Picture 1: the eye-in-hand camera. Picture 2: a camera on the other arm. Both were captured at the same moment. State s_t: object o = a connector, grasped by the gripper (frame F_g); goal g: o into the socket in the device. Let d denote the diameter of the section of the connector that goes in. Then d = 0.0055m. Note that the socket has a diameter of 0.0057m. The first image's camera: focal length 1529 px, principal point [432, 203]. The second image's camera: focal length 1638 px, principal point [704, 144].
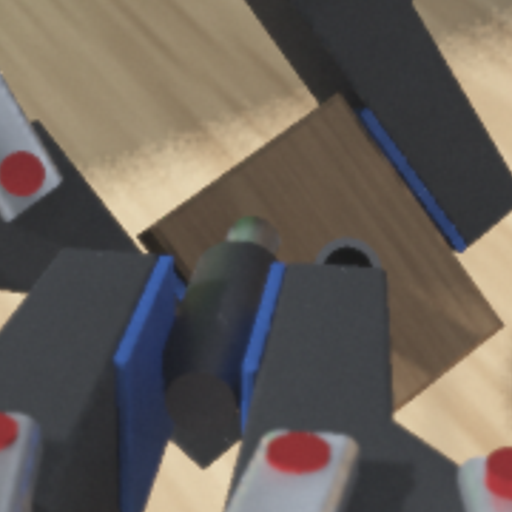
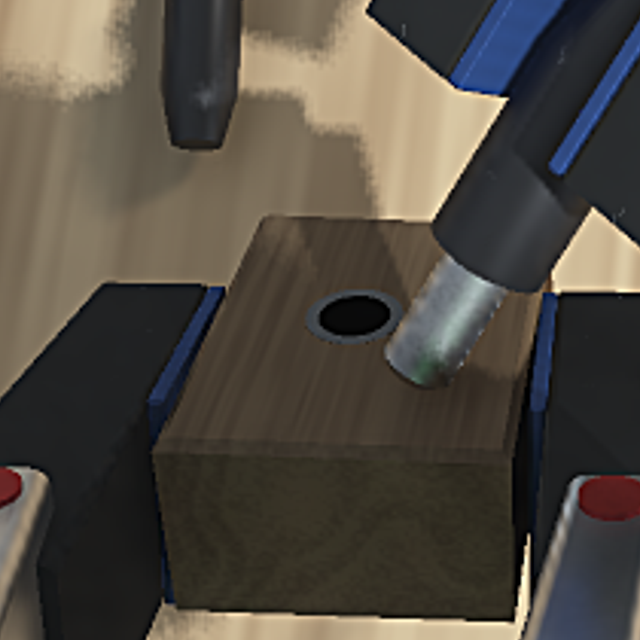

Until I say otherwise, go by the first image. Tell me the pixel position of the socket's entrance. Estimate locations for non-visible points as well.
[347, 272]
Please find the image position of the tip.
[254, 236]
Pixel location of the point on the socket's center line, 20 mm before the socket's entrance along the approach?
[394, 264]
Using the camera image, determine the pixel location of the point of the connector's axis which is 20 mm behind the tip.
[226, 324]
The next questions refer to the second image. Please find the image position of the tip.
[411, 374]
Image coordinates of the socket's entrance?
[354, 316]
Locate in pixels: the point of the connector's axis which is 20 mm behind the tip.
[550, 154]
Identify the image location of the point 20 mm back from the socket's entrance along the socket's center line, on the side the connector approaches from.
[337, 92]
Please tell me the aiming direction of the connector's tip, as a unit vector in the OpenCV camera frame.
[-0.53, 0.82, 0.21]
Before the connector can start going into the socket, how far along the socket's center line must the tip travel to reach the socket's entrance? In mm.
1.4 mm
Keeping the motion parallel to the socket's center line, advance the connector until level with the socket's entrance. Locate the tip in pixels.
[412, 389]
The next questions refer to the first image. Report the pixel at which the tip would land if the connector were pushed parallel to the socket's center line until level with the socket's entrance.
[252, 237]
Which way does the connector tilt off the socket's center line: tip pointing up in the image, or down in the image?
up
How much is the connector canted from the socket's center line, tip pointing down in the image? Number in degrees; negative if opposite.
-28
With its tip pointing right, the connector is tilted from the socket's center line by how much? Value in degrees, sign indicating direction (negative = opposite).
16
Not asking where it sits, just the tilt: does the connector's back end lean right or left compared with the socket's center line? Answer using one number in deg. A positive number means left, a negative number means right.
16
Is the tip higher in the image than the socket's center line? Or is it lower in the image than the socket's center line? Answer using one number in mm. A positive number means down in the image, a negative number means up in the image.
-3.7
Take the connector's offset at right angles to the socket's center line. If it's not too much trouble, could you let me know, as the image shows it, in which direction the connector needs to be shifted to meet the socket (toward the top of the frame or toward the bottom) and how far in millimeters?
Toward the bottom of the frame, 3.7 mm
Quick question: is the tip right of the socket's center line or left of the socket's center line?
left
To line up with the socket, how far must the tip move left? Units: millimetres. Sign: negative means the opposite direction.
-10.4
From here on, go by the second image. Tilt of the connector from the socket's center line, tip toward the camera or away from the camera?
toward
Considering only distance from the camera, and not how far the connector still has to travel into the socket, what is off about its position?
It is too close to the camera
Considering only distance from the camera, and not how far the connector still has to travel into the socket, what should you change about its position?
Move it farther from the camera
